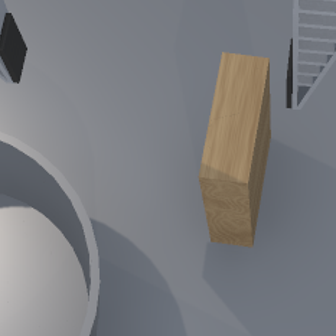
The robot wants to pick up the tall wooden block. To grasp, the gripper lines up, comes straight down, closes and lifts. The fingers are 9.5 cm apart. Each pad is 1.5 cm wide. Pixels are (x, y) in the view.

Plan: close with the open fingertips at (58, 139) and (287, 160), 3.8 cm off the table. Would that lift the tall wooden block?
Yes
